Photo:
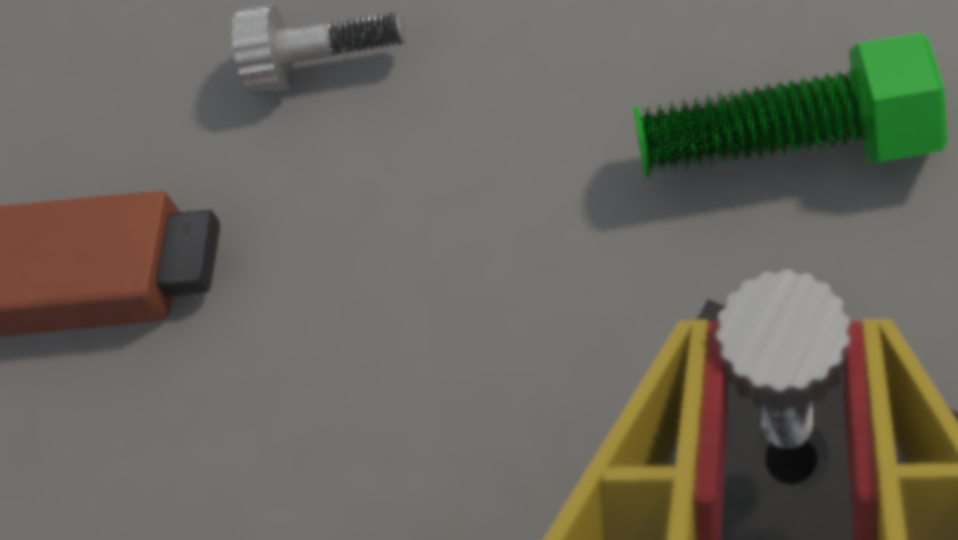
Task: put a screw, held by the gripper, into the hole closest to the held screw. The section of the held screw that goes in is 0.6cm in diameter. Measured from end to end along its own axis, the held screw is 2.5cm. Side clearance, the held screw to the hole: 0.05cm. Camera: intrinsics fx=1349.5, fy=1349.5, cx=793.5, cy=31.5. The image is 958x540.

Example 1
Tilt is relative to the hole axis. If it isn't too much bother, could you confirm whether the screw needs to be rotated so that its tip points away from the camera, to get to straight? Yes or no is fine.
Yes
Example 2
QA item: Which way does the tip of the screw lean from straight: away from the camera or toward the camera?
The tip leans 4° toward the camera.
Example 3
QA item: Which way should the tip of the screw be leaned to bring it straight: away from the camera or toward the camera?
The tip should be leaned 4° away from the camera.
